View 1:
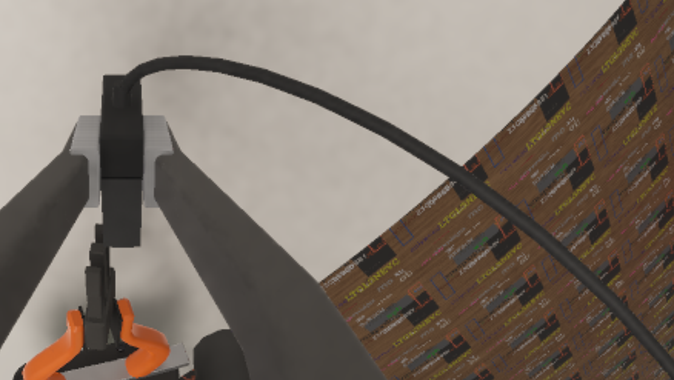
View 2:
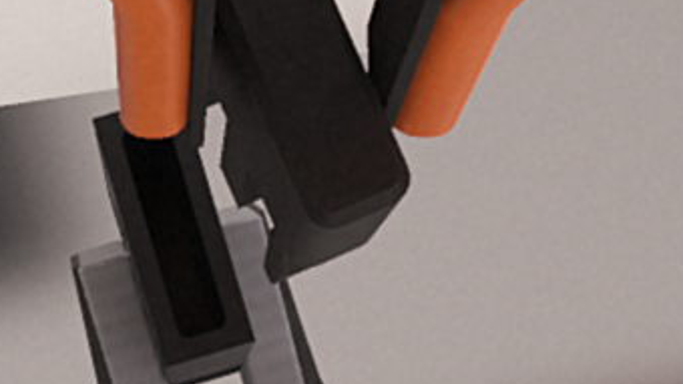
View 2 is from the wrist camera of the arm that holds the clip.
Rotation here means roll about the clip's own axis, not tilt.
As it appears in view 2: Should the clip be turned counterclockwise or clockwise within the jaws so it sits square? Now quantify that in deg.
Clockwise, 23.8 deg
